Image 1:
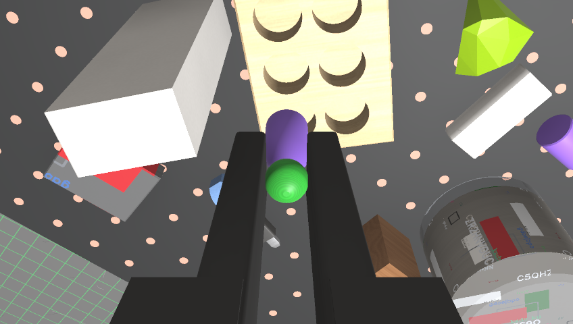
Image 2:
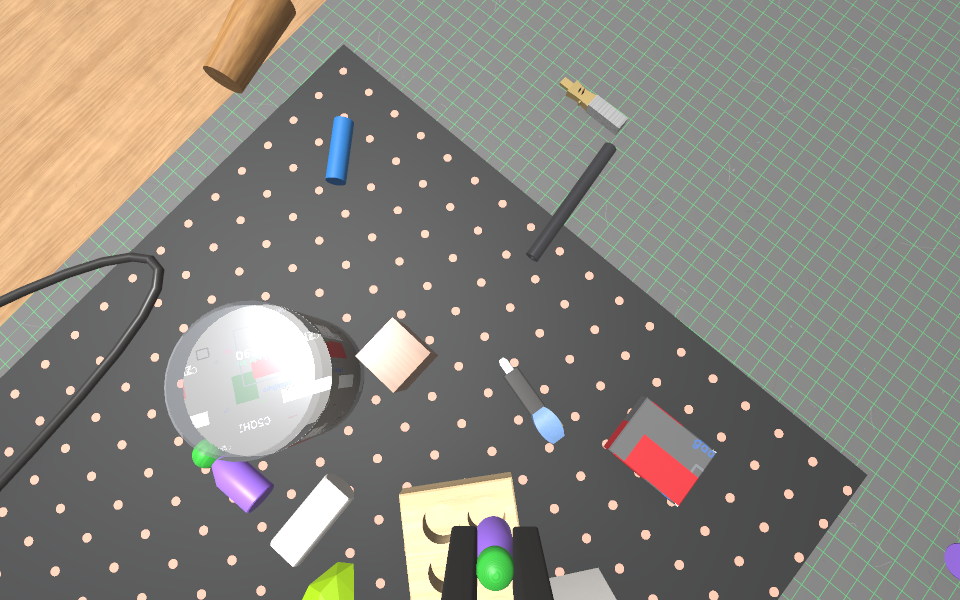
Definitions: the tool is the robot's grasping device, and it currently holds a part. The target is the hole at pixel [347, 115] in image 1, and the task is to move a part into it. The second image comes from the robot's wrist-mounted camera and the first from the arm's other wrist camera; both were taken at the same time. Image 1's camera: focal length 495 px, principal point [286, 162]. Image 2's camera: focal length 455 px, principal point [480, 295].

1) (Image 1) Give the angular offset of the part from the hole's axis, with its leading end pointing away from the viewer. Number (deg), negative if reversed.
-1
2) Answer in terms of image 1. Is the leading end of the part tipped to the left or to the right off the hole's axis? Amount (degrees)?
0°
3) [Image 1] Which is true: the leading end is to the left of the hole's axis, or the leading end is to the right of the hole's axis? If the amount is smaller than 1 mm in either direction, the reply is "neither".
left
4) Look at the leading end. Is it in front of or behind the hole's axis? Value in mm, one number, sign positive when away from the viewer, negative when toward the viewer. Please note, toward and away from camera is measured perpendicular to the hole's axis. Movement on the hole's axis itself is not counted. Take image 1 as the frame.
-4
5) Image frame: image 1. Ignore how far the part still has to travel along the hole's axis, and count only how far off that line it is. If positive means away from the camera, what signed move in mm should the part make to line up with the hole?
+4 mm
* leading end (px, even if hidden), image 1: [286, 127]
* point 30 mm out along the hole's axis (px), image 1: [355, 155]
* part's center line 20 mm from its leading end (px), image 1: [286, 156]
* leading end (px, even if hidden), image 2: [493, 535]
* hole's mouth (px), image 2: [441, 523]
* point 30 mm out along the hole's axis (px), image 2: [433, 548]
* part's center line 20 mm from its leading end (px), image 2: [494, 552]
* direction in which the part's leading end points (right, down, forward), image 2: [0.01, 0.18, 0.98]
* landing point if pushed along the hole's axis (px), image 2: [493, 526]
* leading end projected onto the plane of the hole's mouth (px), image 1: [286, 113]
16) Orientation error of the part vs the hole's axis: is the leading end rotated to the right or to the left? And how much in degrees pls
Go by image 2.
0°
